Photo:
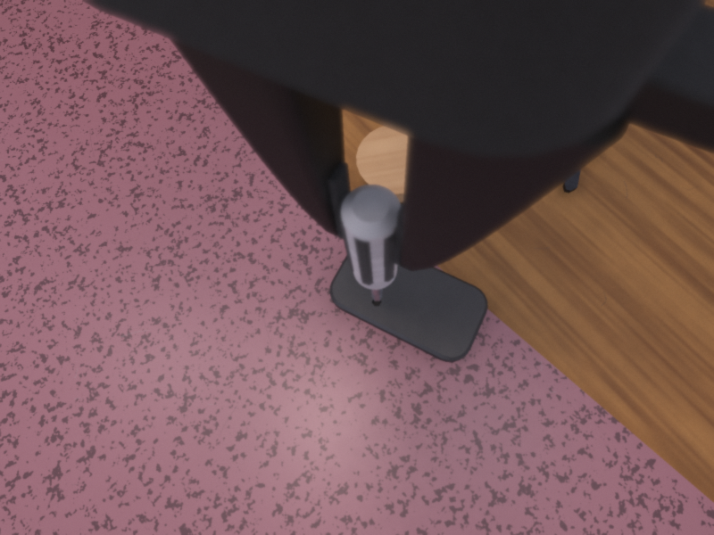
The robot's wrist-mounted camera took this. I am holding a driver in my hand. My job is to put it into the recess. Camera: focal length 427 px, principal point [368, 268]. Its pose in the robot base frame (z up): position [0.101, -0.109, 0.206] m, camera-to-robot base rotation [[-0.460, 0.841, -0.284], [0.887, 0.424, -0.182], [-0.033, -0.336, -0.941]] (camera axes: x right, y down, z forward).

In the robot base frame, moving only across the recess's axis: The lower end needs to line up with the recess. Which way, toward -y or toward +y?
-y
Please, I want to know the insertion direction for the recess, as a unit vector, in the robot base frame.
[0.00, 0.00, -1.00]
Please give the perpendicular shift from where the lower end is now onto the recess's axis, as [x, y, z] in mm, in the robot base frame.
[-2.8, -2.0, 0.0]
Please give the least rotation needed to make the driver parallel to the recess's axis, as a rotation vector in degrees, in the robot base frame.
[0, 0, 0]
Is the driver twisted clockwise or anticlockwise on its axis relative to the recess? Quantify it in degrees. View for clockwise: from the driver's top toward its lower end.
0.0°
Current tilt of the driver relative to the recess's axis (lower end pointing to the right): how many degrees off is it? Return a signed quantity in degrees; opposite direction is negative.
0.3
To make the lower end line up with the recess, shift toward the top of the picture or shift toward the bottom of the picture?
up
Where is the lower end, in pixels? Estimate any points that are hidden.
[377, 296]
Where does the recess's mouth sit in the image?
[376, 301]
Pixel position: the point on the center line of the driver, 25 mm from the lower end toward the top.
[375, 278]
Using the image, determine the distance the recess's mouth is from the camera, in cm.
20.6 cm
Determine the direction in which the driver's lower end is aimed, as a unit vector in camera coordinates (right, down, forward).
[0.04, 0.33, 0.94]
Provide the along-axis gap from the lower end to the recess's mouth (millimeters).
21.2 mm
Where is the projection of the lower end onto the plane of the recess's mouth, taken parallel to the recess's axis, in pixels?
[377, 308]
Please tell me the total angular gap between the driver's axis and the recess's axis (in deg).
0.3°
